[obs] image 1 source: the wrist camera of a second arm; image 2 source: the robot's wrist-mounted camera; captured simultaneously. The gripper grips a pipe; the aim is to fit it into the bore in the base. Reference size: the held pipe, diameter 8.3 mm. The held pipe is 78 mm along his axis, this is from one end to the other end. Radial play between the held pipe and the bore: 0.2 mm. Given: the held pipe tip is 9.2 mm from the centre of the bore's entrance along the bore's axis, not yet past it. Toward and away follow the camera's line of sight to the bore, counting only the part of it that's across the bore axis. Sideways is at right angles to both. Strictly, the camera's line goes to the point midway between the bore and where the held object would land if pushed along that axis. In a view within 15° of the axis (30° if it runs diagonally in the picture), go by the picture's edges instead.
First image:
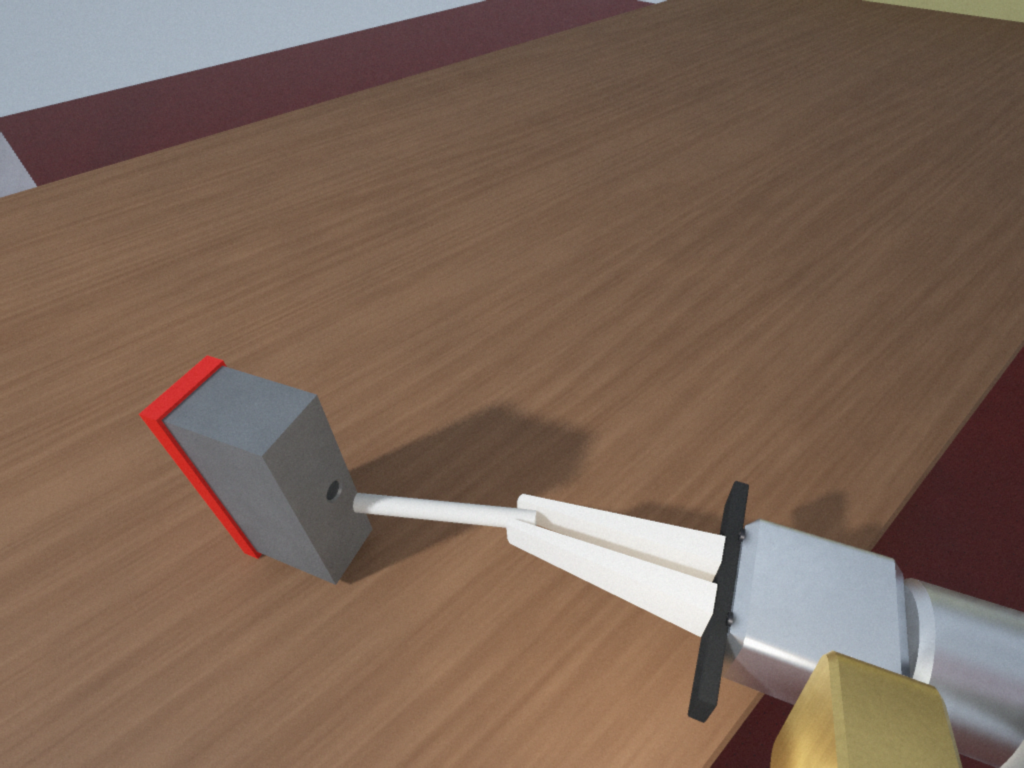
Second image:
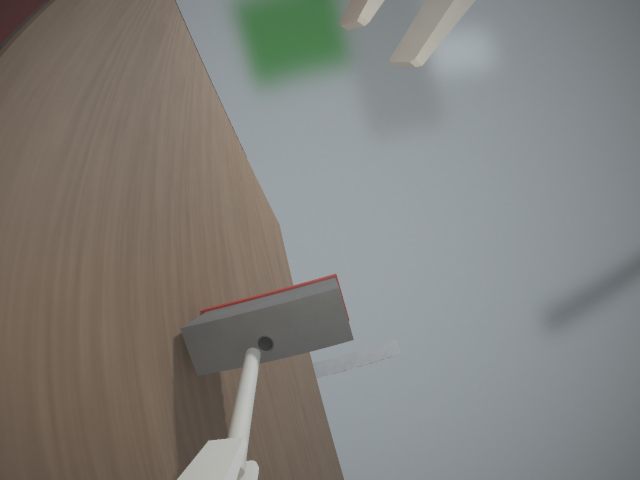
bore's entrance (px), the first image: [334, 491]
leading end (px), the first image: [357, 502]
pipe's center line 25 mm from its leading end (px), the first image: [412, 508]
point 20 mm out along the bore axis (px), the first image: [374, 505]
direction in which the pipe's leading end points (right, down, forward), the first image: [-0.99, -0.06, 0.14]
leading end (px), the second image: [253, 353]
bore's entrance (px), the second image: [264, 344]
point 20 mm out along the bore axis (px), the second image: [258, 356]
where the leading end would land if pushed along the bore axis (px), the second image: [256, 348]
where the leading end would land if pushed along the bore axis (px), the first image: [339, 496]
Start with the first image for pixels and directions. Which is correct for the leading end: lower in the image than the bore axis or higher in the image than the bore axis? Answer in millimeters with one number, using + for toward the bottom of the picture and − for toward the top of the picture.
1.3
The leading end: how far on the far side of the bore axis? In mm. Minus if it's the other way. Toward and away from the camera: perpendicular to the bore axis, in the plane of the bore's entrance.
5.6
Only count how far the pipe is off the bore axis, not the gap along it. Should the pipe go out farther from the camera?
No
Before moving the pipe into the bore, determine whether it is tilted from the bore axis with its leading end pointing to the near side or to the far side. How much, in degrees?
6 degrees to the near side
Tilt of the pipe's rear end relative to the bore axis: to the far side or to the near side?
far side
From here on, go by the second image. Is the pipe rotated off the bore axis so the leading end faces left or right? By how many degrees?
11 degrees left
